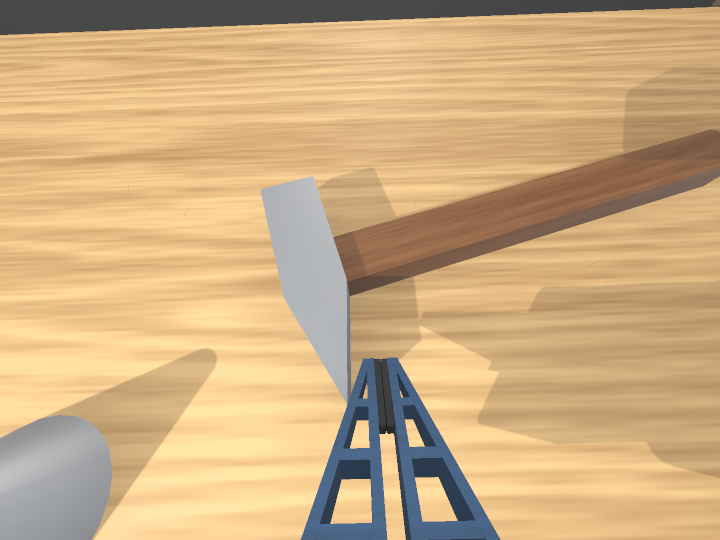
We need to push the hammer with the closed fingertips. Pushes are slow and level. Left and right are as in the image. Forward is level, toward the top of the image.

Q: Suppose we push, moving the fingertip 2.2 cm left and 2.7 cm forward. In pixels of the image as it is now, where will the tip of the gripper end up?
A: [328, 298]

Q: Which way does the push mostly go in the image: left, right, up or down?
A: up

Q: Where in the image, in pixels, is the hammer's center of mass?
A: [343, 258]

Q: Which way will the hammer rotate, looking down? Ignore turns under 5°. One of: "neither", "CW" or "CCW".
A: CW

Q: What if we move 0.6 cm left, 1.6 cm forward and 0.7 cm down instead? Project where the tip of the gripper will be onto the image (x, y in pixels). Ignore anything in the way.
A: [365, 327]

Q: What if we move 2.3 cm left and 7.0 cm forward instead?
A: [330, 217]

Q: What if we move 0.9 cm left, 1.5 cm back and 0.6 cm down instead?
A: [356, 402]

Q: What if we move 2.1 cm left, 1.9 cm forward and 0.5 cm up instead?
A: [329, 312]
